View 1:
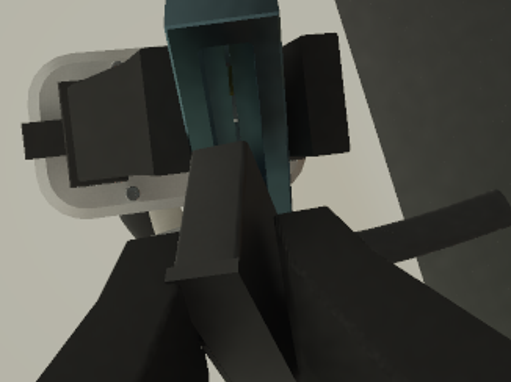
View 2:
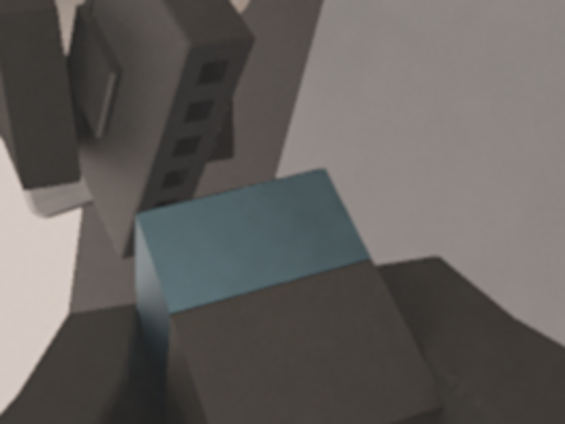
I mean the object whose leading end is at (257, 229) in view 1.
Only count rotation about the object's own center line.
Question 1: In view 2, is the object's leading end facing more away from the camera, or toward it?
toward
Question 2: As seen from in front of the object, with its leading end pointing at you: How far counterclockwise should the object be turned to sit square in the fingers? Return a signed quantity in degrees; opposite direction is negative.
12
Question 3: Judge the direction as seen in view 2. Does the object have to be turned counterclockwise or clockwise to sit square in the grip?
counterclockwise
